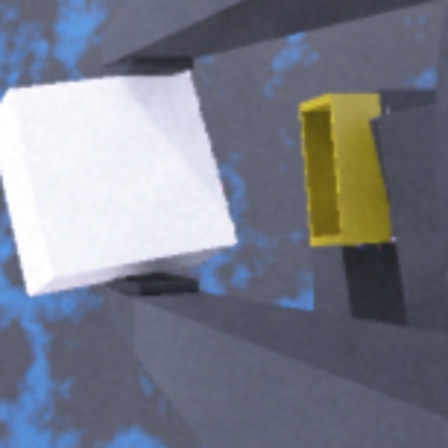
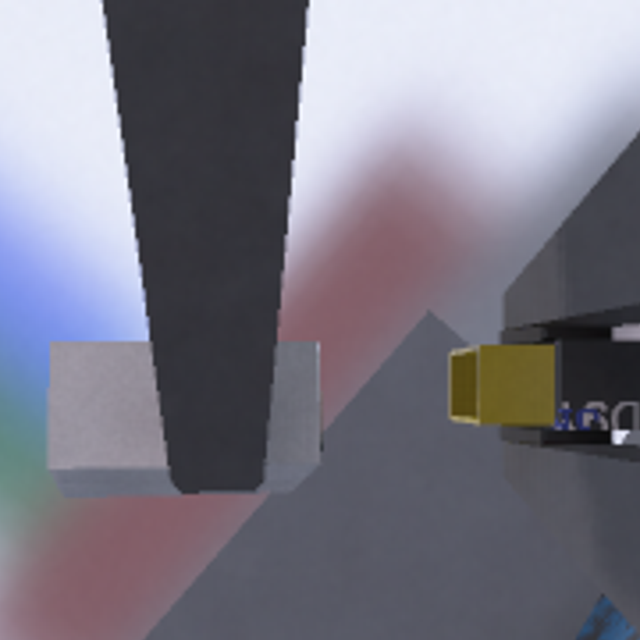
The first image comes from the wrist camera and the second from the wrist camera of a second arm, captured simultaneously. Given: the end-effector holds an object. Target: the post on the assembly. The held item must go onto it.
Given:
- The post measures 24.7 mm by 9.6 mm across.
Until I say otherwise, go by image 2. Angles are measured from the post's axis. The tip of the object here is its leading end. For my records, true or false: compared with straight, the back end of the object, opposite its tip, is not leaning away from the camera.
True

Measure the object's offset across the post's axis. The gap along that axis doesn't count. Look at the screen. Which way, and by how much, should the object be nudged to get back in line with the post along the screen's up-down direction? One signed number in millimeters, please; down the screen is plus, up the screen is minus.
-4.9 mm

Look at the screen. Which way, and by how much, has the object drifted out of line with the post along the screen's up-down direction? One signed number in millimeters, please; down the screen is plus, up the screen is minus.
+4.9 mm

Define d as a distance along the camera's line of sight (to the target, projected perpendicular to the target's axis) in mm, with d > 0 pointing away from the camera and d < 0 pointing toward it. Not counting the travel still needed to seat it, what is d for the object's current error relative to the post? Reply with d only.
1.7

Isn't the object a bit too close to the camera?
No
